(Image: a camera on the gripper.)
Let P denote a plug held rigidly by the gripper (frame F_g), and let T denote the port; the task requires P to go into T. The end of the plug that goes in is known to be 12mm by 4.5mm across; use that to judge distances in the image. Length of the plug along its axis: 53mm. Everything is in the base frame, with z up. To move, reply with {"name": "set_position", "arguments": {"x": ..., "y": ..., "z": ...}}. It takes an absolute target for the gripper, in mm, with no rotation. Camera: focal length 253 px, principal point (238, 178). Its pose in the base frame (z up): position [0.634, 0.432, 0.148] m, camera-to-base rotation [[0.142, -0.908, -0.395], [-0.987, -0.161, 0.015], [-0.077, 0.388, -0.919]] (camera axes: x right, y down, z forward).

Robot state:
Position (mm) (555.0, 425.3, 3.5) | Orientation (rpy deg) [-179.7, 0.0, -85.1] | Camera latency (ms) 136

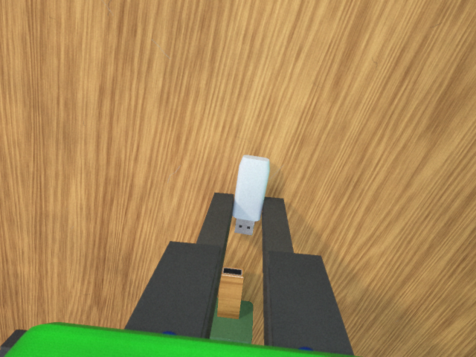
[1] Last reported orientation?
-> [-179.7, 0.0, -85.1]
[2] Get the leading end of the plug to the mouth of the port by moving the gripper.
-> {"name": "set_position", "arguments": {"x": 526.0, "y": 428.2, "z": 9.7}}
